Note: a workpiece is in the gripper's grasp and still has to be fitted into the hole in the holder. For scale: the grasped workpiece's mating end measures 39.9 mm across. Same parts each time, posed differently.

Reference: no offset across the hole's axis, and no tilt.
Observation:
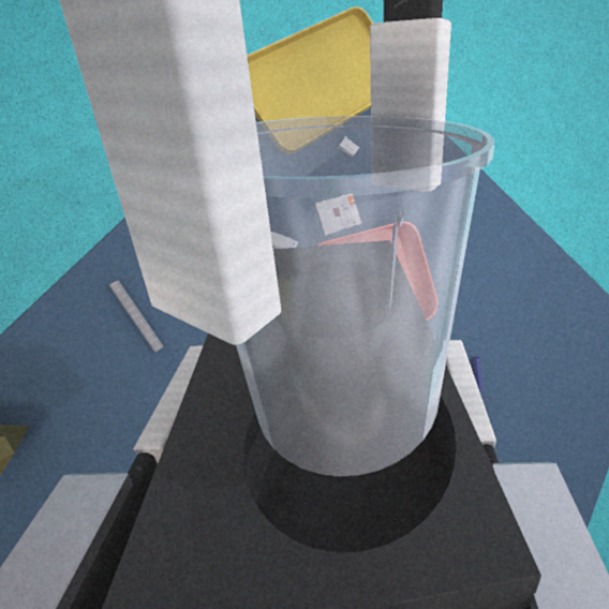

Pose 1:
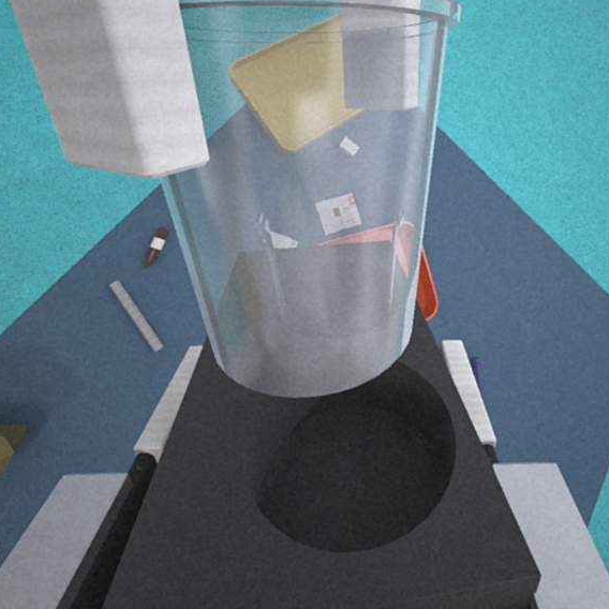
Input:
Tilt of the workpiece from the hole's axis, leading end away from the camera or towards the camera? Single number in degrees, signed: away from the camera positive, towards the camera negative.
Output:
-1
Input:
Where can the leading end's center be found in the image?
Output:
(315, 319)
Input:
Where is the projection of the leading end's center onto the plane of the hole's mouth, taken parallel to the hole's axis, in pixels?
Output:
(324, 424)

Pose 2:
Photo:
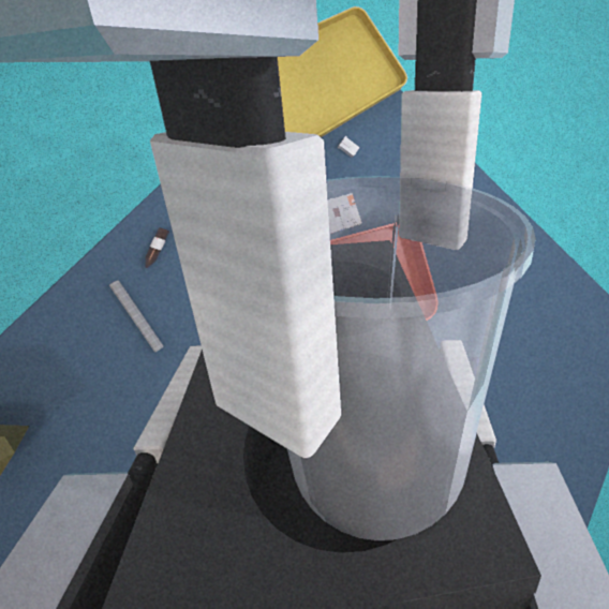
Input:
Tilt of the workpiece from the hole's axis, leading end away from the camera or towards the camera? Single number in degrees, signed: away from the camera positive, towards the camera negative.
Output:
0
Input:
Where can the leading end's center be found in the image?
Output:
(378, 437)
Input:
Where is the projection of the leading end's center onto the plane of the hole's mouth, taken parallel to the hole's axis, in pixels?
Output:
(378, 438)

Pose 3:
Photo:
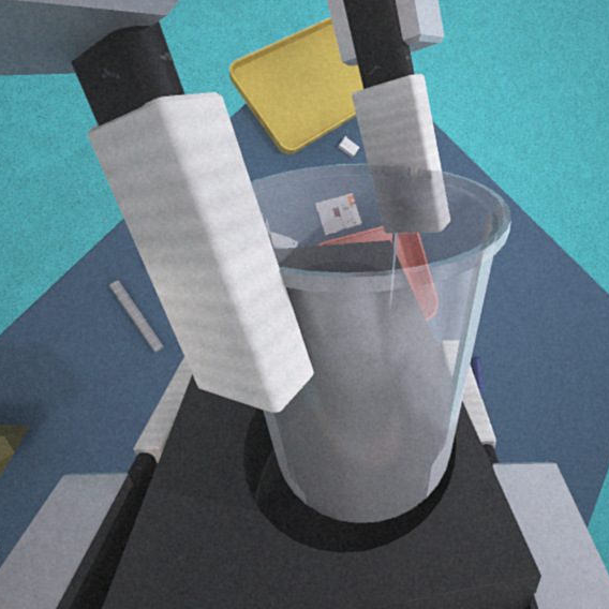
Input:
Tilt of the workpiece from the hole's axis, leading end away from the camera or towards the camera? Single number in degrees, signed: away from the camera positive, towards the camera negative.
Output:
0
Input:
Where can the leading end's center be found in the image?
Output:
(363, 424)
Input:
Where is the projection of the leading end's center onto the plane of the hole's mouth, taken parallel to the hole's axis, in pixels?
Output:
(363, 432)

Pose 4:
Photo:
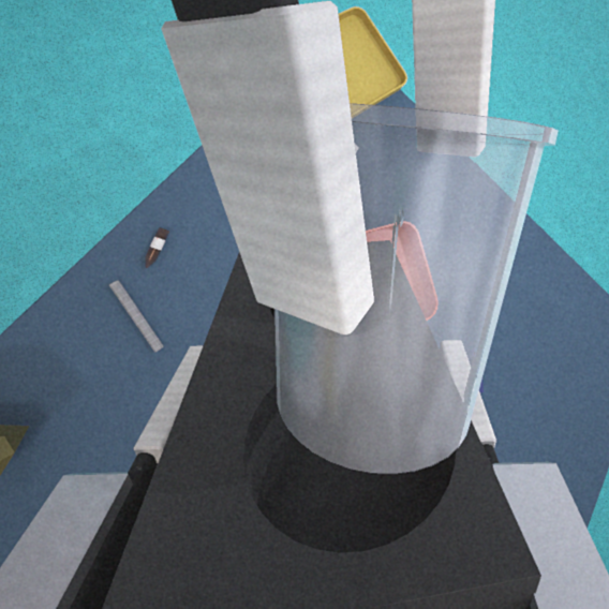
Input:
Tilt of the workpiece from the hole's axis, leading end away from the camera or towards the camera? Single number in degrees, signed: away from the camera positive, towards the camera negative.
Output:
-11
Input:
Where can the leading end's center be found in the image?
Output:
(373, 390)
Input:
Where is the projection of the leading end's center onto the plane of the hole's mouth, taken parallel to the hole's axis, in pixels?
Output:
(374, 441)

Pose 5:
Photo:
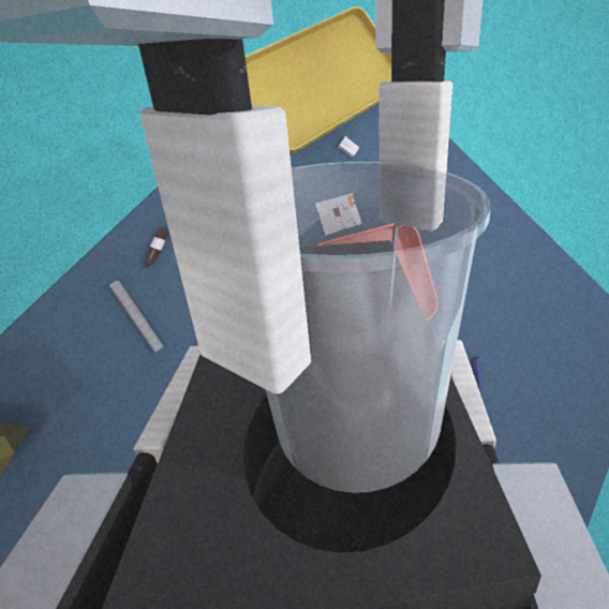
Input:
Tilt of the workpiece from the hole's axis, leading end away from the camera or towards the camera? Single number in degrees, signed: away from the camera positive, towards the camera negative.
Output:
0
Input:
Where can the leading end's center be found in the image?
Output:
(359, 406)
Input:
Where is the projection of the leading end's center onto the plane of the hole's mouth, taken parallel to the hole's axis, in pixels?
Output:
(359, 411)

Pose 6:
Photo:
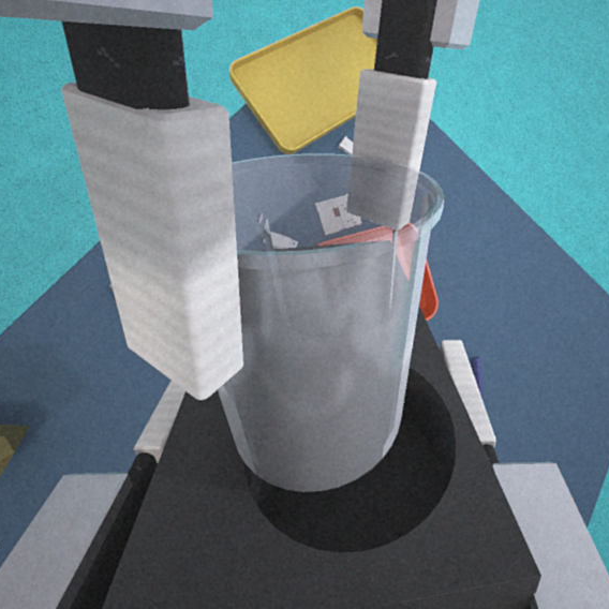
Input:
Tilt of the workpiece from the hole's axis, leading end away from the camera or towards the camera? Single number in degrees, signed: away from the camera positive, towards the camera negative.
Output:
+1
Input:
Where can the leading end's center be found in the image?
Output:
(319, 403)
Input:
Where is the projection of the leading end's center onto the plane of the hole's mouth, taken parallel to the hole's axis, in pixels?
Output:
(320, 415)

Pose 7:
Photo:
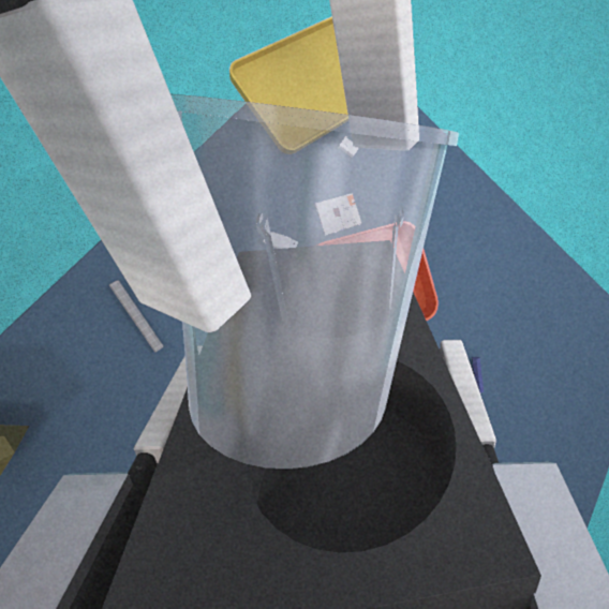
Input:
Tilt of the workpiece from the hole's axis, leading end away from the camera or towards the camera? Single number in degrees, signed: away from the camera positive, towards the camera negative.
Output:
-8
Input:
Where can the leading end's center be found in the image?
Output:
(292, 384)
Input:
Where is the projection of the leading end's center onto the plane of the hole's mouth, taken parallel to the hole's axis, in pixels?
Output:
(300, 440)
